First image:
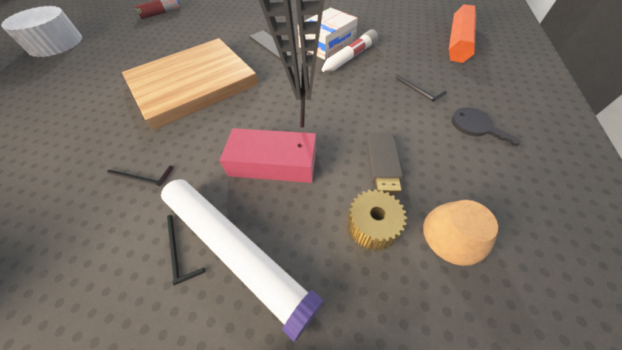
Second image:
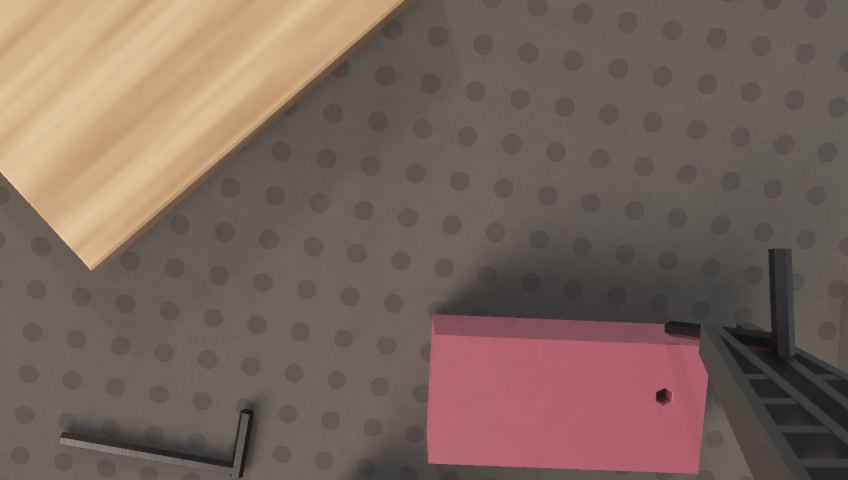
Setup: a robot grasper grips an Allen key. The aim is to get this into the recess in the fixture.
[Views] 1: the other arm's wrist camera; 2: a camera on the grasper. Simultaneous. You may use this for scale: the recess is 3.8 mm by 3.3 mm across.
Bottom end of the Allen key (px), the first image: (302, 126)
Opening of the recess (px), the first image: (300, 145)
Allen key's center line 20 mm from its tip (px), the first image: (303, 99)
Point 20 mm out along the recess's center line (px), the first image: (298, 122)
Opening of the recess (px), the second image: (664, 396)
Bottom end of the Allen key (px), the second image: (670, 328)
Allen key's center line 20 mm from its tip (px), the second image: (716, 334)
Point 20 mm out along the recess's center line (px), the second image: (700, 435)
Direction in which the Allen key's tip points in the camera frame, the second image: [-0.08, 0.06, 0.99]
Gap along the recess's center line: 1.7 mm
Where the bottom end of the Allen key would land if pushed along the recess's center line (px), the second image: (668, 326)
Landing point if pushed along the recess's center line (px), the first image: (302, 128)
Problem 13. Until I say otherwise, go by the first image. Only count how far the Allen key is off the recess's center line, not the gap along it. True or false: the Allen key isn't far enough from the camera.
False
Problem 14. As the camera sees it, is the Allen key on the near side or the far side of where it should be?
the far side
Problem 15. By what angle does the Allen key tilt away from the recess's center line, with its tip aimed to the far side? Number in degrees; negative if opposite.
-11
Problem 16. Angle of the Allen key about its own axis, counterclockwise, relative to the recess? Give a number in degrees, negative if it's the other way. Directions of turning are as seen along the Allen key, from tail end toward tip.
3
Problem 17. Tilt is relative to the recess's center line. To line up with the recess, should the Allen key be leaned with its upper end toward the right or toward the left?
Its upper end should be leaned toward the left.
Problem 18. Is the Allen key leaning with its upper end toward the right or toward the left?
Its upper end is leaning toward the right.
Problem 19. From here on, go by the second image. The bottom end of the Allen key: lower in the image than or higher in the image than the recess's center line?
Higher
